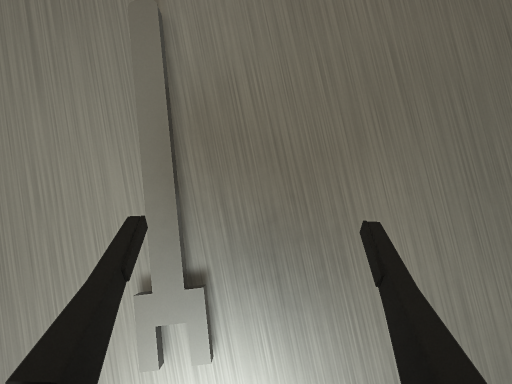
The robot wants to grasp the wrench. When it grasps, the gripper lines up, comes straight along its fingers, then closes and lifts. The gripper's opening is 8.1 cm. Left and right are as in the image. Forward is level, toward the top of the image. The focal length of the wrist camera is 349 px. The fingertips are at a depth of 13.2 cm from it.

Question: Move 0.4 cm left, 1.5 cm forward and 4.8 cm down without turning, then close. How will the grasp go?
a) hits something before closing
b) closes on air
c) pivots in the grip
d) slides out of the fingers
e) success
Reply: a
